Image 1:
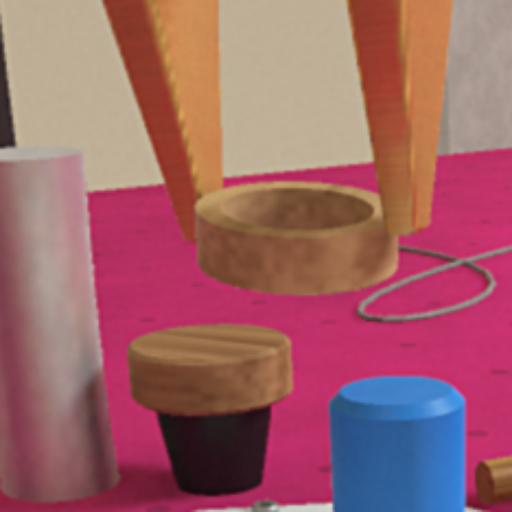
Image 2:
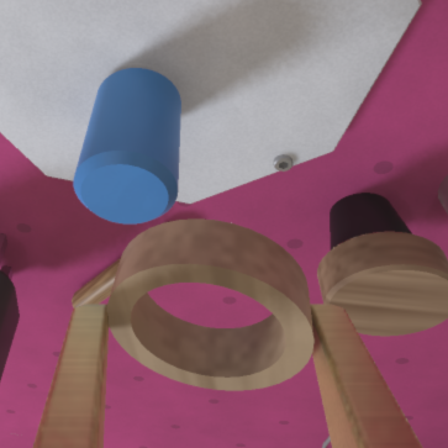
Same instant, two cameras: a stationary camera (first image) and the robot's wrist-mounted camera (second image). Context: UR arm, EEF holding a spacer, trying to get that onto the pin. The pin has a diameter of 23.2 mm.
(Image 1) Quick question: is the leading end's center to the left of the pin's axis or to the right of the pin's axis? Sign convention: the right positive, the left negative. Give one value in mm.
-15.8
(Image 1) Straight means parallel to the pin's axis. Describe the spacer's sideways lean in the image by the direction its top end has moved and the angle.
Right, 3.0°
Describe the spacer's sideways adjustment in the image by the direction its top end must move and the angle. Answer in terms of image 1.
Left, 3.0°
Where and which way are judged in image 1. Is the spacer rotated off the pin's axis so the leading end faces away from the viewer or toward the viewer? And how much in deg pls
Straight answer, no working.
away, 7.3 degrees
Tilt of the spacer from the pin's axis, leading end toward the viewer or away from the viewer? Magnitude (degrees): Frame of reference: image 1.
away, 7.3 degrees
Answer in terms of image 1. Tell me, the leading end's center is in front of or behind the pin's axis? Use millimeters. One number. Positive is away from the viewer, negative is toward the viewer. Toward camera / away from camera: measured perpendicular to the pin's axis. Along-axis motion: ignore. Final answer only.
8.6
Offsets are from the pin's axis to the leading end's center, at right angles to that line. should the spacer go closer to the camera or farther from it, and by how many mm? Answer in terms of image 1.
closer to the camera, 8.6 mm
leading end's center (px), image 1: [297, 263]
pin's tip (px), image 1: [396, 389]
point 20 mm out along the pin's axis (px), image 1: [393, 269]
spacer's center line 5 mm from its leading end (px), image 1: [297, 233]
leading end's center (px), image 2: [210, 285]
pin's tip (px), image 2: [124, 195]
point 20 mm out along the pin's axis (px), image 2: [111, 279]
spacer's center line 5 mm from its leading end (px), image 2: [207, 310]
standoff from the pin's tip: 19.9 mm
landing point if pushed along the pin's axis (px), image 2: [207, 199]
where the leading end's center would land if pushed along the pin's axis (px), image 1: [304, 380]
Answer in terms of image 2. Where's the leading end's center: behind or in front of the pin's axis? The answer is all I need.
in front
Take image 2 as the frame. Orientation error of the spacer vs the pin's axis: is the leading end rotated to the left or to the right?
right
